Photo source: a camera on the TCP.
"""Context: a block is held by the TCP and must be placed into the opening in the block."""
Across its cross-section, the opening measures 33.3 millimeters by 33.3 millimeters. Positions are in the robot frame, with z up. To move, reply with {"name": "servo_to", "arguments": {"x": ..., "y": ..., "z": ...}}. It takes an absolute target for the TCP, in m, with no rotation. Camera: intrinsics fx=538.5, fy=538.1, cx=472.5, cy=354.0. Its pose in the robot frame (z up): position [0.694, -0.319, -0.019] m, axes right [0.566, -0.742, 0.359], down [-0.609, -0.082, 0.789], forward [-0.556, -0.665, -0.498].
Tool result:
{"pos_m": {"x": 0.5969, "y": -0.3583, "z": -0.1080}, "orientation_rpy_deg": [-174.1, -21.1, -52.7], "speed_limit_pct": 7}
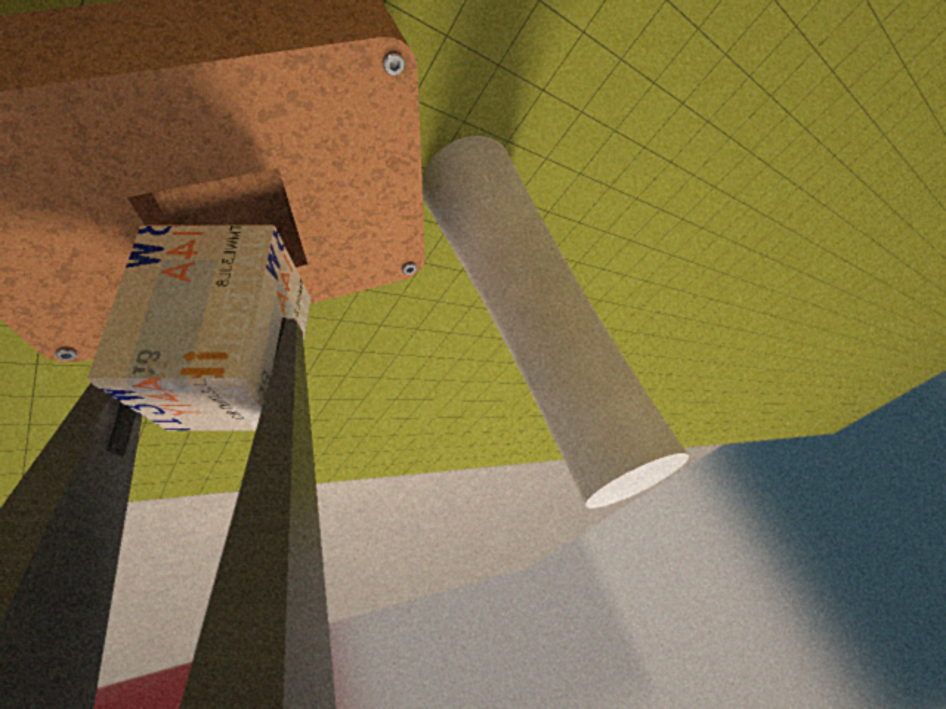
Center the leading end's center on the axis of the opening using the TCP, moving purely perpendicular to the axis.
{"name": "servo_to", "arguments": {"x": 0.5956, "y": -0.3589, "z": -0.1080}}
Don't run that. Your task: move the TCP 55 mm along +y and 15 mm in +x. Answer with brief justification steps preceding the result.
Now at {"x": 0.5969, "y": -0.3583, "z": -0.1080}
Move by {"x": 0.0150, "y": 0.0550, "z": 0.0000}
x: 0.5969 + 0.0150 = 0.6119
y: -0.3583 + 0.0550 = -0.3033
z: -0.1080 + 0.0000 = -0.1080
Final answer: {"name": "servo_to", "arguments": {"x": 0.6119, "y": -0.3033, "z": -0.1080}}
